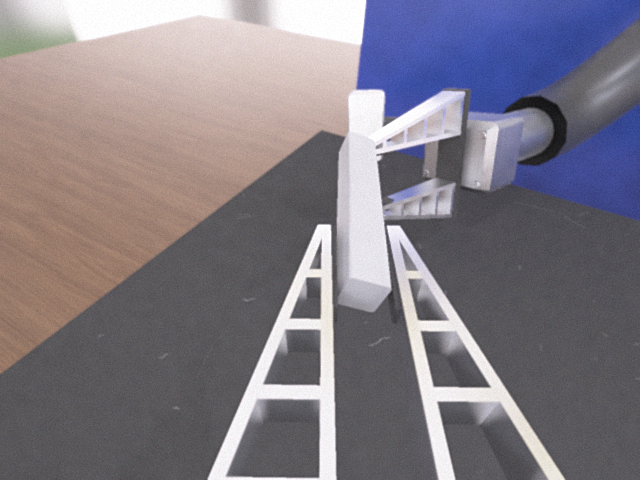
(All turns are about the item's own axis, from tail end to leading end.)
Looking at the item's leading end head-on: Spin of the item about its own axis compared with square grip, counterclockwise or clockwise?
counterclockwise

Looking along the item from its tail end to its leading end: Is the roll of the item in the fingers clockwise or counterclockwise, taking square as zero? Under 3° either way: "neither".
clockwise

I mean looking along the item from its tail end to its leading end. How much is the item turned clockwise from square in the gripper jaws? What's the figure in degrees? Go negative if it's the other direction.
19
